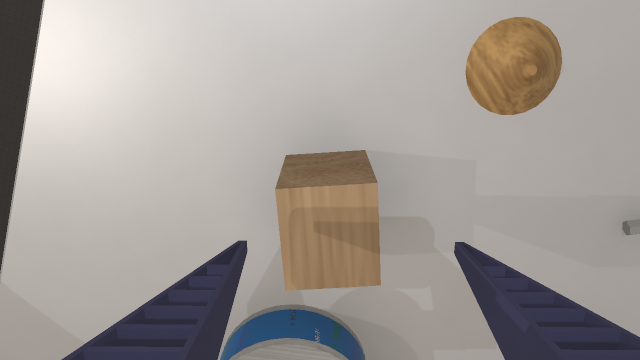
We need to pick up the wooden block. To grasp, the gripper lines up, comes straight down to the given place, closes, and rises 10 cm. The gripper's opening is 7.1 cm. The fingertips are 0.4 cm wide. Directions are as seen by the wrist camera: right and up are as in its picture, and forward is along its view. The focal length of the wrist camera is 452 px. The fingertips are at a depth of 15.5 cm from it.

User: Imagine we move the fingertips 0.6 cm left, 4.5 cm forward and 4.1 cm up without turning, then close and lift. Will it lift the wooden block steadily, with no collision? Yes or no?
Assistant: No
